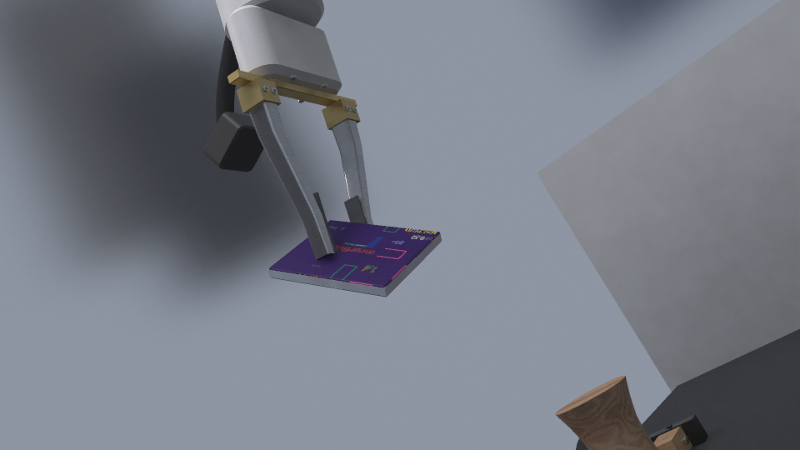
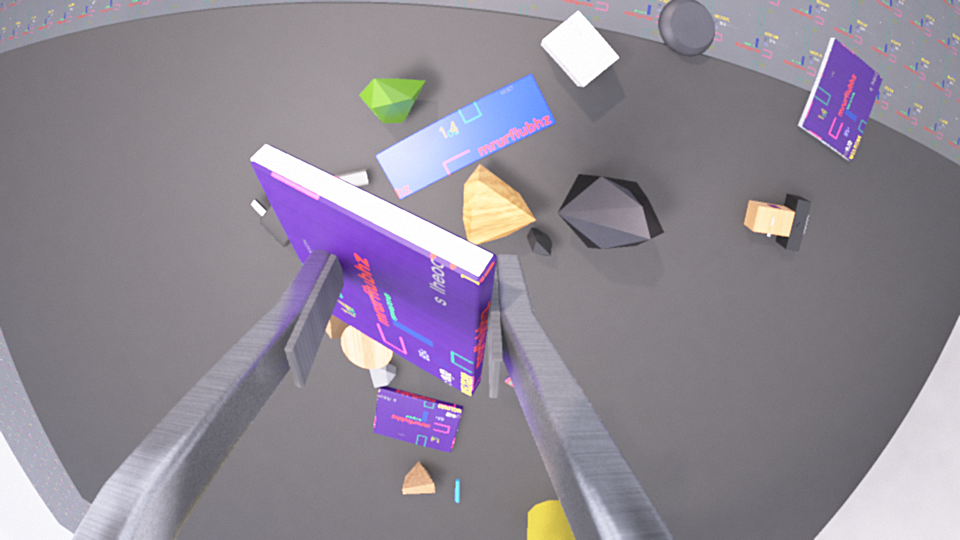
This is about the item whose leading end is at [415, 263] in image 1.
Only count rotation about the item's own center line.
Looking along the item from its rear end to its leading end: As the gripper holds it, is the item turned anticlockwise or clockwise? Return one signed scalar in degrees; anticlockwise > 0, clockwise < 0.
-29

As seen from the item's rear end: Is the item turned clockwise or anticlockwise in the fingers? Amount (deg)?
29° clockwise

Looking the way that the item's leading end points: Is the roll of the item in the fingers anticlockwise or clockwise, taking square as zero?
clockwise

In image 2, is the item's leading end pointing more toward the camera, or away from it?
away

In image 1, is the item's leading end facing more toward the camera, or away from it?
toward

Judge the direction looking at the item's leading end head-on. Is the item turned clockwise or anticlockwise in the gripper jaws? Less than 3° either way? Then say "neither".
anticlockwise
